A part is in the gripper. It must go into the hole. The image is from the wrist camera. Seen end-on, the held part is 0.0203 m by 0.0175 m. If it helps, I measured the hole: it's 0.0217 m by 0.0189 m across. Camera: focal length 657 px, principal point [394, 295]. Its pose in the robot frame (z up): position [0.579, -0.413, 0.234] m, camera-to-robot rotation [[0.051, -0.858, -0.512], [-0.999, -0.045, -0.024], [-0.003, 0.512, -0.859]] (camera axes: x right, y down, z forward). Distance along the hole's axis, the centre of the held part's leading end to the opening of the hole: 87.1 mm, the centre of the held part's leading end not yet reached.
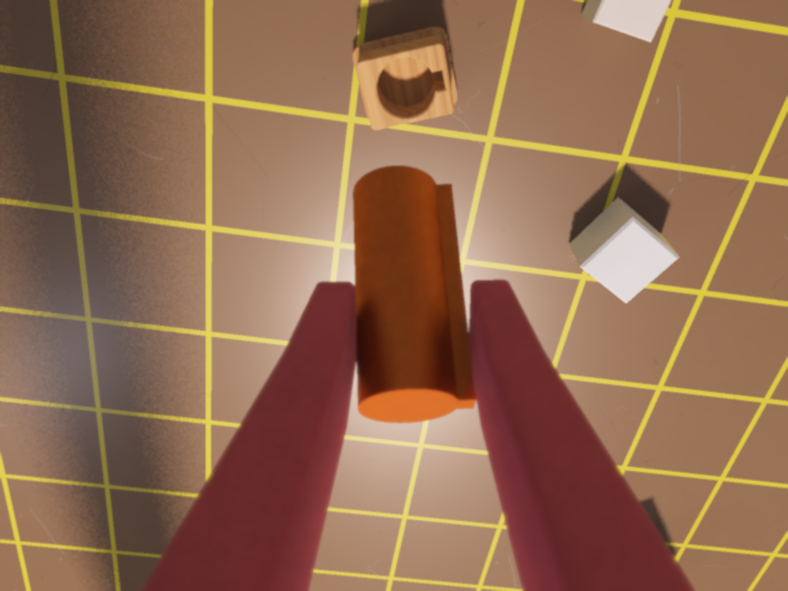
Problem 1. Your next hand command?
Swing the part's tail end 3 degrees to the left and 30 degrees toward the top of the picture, pivoting on its tip. Turn it 11 degrees anticlockwise, as seen from its tail end. Shift the part 3.4 mm to the right and 0.5 mm toward the top of the picture. Then guide it straight in.
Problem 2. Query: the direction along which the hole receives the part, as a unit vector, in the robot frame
[0.00, 0.00, -1.00]
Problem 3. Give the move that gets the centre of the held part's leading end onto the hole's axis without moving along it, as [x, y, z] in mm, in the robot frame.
[0.7, -3.4, 0.0]
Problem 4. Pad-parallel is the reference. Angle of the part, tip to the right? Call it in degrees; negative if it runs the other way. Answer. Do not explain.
-3
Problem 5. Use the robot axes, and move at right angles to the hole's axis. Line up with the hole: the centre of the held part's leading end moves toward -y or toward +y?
-y
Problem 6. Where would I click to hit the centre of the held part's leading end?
[395, 192]
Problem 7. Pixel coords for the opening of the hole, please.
[406, 88]
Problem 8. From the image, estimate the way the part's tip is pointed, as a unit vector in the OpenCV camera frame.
[-0.05, -0.88, 0.48]
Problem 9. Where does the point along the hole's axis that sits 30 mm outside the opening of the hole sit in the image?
[407, 114]
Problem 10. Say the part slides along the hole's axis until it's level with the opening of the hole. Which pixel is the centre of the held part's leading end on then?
[395, 89]
